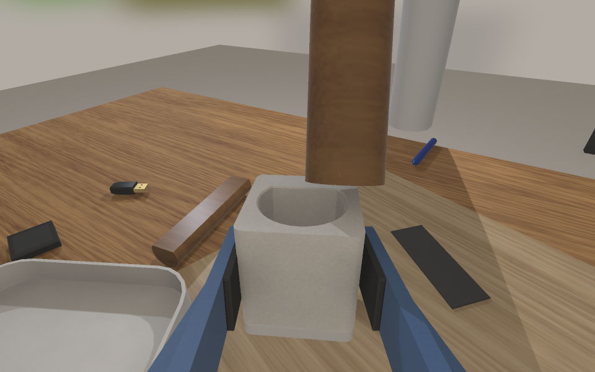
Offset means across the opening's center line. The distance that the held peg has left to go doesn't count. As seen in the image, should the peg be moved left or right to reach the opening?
Left

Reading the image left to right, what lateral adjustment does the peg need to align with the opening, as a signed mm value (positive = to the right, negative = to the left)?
-13.1 mm

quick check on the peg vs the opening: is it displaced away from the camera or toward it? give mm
away from the camera, 4.8 mm

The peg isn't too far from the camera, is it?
Yes, it is.

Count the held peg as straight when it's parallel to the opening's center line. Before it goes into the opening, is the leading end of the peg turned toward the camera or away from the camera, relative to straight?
toward

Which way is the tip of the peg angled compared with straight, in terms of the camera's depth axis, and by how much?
Toward the camera, 21.9°
